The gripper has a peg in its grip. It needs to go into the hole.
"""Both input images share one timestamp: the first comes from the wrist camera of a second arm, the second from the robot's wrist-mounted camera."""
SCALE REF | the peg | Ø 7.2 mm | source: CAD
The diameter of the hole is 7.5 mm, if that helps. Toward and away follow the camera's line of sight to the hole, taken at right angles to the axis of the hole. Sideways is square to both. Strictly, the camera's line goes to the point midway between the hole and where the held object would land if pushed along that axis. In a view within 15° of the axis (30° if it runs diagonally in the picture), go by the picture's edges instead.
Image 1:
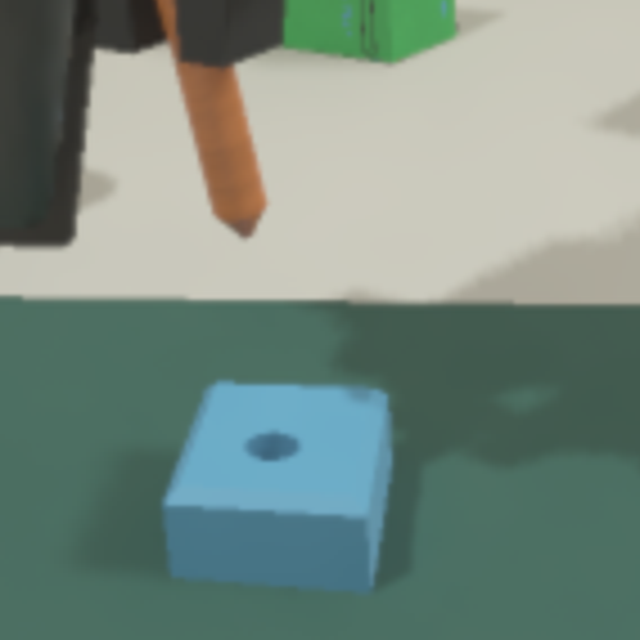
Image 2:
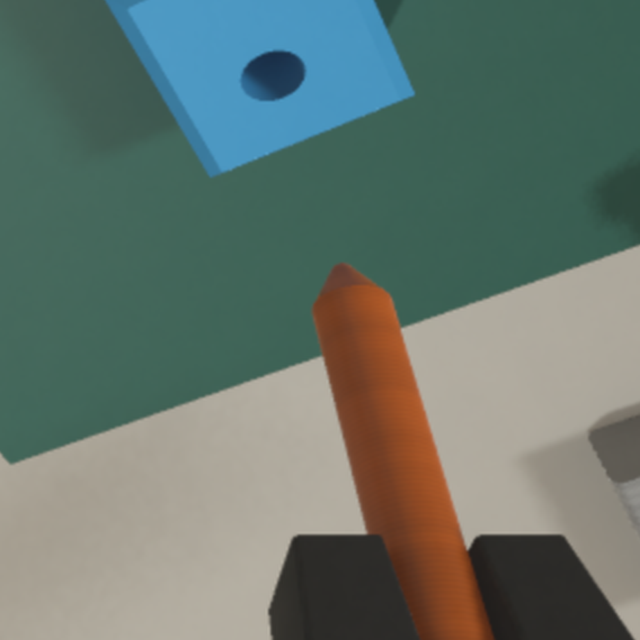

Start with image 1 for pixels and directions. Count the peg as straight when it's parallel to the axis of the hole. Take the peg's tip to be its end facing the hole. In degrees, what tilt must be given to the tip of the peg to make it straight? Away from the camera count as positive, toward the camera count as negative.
-6°
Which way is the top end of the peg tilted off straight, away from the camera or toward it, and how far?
Toward the camera, 6 degrees
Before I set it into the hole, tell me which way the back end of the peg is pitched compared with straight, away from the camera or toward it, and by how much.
Toward the camera by 6°
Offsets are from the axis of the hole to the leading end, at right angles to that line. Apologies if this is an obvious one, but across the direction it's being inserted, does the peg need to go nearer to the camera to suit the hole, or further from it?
nearer
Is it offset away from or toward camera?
Away
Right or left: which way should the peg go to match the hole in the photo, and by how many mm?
Right, 0.9 mm
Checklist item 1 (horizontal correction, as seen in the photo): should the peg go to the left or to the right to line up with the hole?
Right
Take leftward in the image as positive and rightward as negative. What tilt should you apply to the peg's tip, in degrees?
8°
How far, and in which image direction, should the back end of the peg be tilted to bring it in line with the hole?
8° to the right
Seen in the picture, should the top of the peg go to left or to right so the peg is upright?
right
